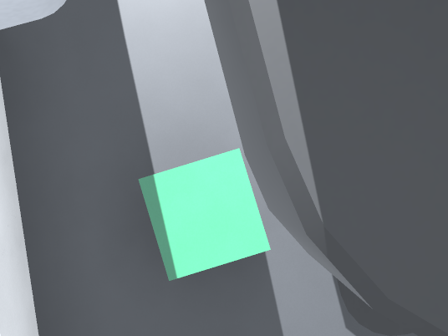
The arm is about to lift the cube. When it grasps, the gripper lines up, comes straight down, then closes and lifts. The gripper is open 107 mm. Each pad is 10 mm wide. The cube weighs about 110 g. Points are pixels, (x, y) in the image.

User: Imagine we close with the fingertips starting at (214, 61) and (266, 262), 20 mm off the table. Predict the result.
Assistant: It slips out as the fingers close.
